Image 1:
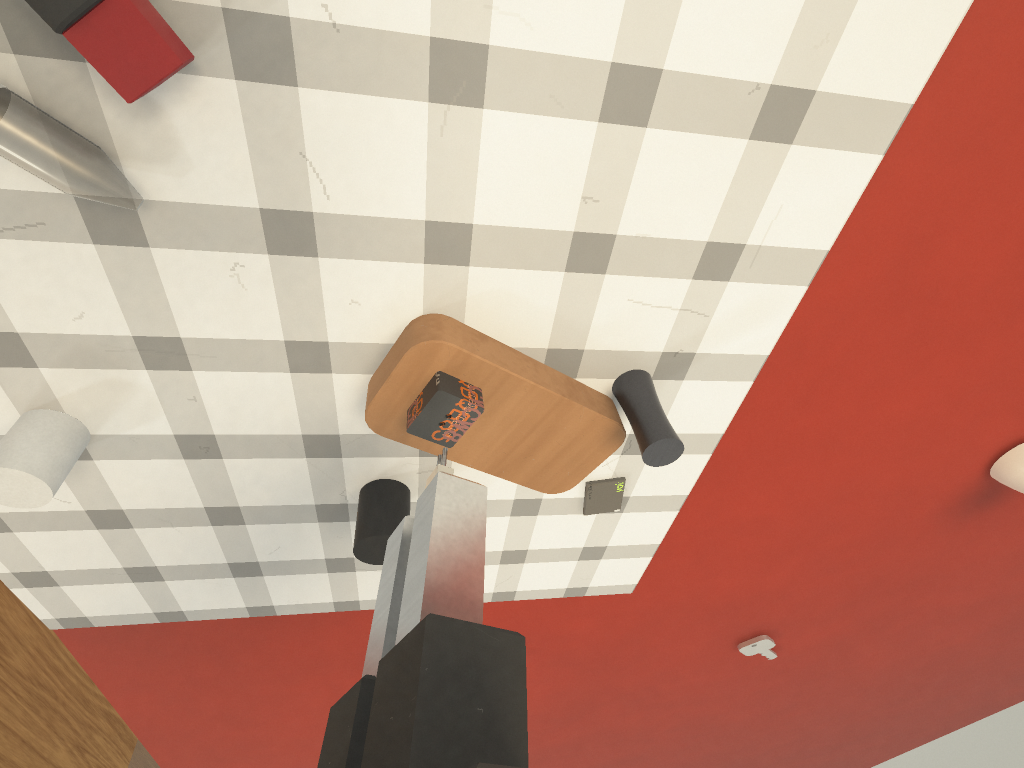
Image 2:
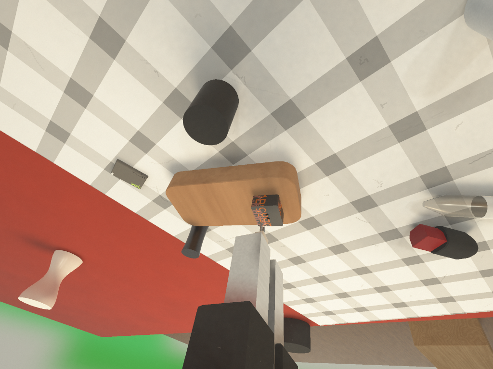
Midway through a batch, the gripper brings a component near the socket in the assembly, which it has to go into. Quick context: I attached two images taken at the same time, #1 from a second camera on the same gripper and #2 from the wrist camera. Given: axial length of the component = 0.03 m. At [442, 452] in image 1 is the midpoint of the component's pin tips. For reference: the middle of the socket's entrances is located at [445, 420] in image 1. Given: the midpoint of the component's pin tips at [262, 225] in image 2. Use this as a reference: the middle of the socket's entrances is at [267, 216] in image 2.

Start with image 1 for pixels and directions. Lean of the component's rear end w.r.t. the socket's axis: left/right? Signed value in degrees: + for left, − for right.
7

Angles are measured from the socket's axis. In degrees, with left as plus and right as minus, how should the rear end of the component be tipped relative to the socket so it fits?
-7°

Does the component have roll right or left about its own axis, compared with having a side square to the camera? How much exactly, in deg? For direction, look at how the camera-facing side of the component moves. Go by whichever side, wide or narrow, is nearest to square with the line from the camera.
19 degrees right

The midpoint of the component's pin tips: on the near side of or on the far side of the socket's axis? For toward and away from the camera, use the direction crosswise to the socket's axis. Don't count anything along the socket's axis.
Far side

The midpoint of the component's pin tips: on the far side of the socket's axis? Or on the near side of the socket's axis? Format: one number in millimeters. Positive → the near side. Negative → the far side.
-3.5

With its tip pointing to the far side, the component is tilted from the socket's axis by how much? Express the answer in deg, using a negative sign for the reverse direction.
-2

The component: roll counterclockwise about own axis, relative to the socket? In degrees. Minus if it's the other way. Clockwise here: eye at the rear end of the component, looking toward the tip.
7

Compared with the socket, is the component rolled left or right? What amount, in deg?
7 degrees left

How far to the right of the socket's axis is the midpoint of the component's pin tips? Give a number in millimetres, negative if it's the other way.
-1.1

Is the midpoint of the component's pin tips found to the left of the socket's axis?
Yes

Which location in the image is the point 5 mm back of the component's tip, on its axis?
[441, 466]

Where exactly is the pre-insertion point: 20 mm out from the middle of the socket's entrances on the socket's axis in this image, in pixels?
[447, 475]

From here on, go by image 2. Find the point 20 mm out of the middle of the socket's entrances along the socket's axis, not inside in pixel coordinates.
[263, 246]

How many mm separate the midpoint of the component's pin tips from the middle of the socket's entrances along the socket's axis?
8.9 mm

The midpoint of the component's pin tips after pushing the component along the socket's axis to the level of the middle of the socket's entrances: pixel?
[264, 212]

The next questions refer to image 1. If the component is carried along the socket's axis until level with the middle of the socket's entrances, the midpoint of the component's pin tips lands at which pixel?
[441, 429]
